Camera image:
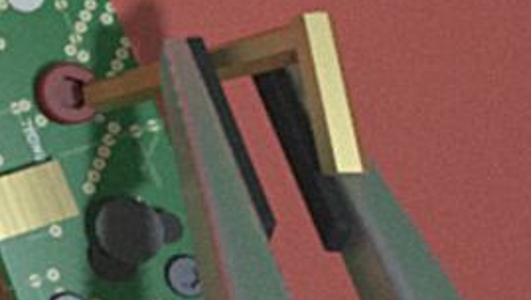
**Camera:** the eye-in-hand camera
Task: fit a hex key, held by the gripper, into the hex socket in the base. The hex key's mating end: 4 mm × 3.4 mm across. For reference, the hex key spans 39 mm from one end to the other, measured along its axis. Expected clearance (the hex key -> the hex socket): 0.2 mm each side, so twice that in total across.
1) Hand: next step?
Swing the hex key's back end 21° left and 6° down in the image, pivoting on its tip. Turn it 18° counterclockwise, as seen from its back end. Shift the hex key 2.5 mm left and 0.6 mm up in the image. Then slide it straight in.
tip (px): (95, 97)
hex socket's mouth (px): (72, 92)

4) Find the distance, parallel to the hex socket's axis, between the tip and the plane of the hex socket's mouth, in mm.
Unclear from nearly end-on: roughly 0 to 13 mm. A look from the side would help.
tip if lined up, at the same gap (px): (74, 92)
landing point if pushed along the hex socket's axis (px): (93, 97)
